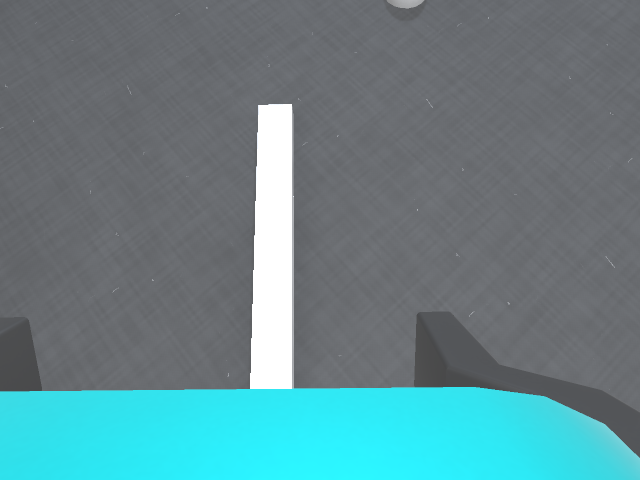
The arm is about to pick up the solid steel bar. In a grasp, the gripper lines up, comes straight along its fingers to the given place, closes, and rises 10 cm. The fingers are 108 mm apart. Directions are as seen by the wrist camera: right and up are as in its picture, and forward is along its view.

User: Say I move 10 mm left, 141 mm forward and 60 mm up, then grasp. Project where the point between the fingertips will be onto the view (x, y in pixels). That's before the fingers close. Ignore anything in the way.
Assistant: (261, 196)

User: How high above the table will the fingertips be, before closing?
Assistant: 13 mm

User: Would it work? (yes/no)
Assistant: yes

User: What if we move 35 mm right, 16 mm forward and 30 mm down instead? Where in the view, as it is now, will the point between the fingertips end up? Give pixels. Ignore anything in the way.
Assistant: (342, 432)

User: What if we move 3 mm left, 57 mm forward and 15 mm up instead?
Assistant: (248, 280)

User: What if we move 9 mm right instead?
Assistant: (255, 353)

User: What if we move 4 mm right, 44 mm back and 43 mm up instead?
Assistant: (184, 178)

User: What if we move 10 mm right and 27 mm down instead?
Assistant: (260, 449)

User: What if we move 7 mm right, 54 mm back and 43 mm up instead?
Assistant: (180, 169)

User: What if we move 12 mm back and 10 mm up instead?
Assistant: (212, 325)

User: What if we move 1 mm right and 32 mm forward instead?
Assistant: (247, 328)
